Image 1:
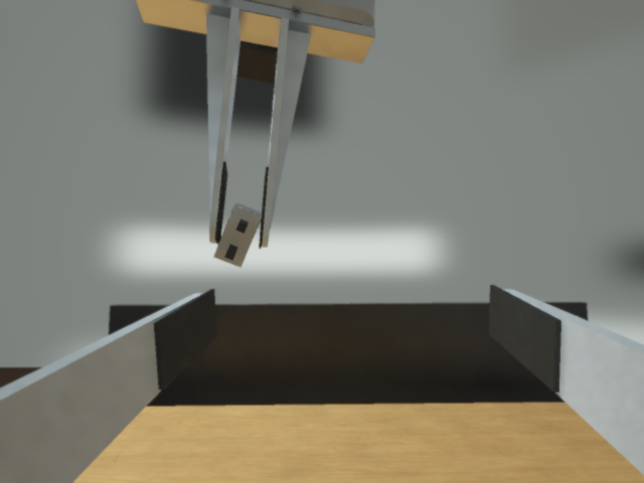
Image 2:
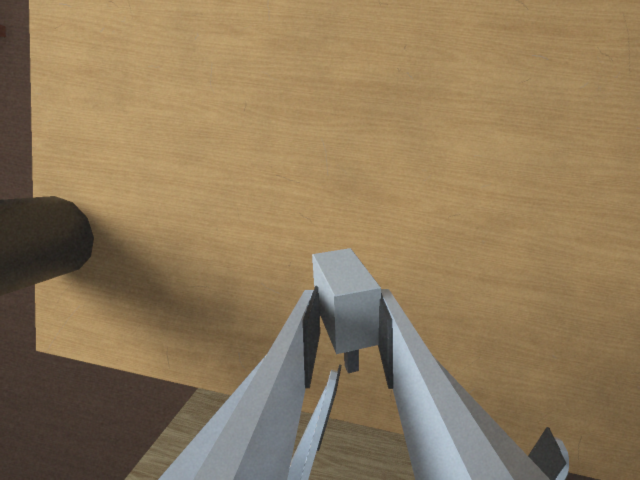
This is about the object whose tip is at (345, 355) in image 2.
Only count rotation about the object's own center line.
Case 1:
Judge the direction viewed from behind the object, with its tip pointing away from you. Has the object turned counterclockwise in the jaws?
Yes
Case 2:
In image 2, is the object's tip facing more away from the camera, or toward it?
Away
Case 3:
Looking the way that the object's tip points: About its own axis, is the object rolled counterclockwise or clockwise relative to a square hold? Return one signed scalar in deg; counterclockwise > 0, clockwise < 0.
+17
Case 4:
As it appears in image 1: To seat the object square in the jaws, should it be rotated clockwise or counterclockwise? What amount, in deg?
17° counterclockwise
